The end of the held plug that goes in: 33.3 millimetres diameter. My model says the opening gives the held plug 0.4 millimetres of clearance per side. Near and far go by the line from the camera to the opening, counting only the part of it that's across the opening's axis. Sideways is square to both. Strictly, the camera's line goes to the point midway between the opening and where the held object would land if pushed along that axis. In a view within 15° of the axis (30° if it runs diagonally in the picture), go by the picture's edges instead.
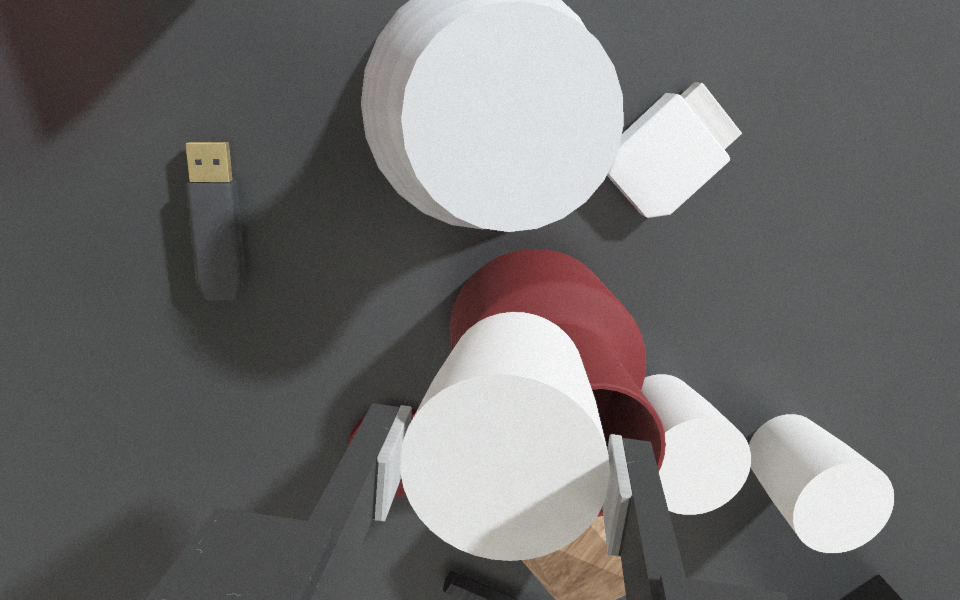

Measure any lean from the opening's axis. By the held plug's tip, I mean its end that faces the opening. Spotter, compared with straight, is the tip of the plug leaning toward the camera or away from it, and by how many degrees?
Away from the camera, 4.9°

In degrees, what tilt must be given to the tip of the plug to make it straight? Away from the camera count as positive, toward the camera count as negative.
-4.9°

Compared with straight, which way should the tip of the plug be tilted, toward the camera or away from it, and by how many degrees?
Toward the camera, 4.9°

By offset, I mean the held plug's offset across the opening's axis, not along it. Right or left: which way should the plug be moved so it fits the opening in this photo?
right

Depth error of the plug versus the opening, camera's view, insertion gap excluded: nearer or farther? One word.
nearer

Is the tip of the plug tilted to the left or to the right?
The tip is tilted to the right.

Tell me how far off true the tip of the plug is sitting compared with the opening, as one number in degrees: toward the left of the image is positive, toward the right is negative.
-10.3°

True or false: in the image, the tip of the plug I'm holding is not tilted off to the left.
True
